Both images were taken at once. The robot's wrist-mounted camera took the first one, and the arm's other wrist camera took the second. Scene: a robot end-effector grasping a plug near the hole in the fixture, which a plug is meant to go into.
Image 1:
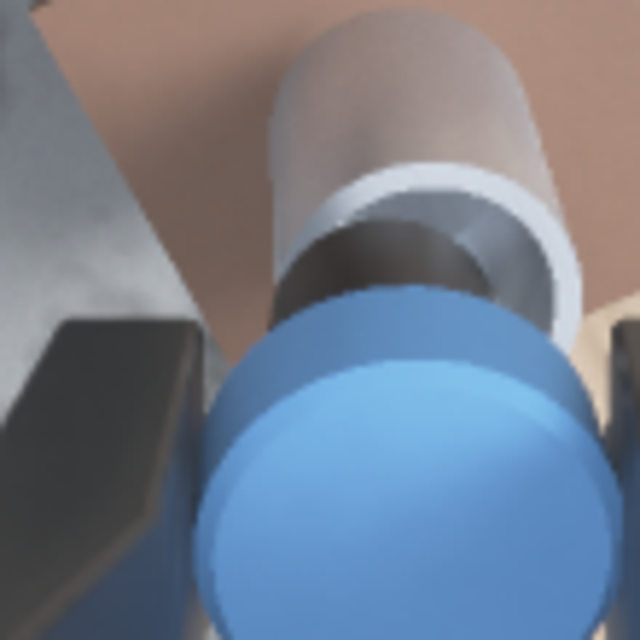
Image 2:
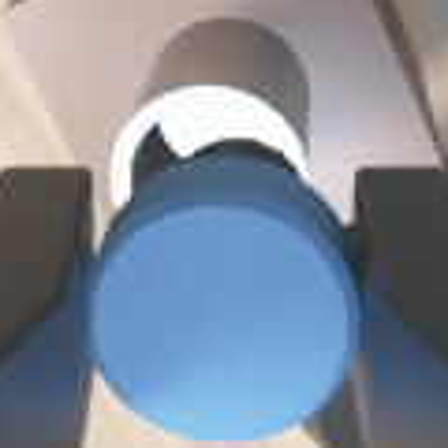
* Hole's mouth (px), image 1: [429, 306]
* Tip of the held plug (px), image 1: [383, 322]
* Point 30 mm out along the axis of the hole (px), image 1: [469, 547]
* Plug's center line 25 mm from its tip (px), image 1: [408, 526]
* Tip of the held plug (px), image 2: [238, 205]
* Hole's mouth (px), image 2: [208, 181]
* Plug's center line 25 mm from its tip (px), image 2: [222, 307]
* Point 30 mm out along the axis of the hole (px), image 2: [182, 299]
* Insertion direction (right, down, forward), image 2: [0.06, -0.38, 0.92]
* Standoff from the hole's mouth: 4.2 mm
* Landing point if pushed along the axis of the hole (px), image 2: [240, 191]
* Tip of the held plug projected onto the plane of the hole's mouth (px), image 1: [379, 294]
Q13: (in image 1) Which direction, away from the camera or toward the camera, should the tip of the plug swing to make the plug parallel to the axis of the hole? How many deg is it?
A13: 0.0°
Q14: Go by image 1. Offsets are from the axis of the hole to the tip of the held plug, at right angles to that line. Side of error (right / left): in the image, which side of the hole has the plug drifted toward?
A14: Left
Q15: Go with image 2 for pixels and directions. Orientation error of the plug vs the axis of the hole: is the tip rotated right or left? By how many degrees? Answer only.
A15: 0.0°
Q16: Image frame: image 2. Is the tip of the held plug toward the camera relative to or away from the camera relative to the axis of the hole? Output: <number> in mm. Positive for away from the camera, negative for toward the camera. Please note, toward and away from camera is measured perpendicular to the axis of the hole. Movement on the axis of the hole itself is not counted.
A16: +0.4
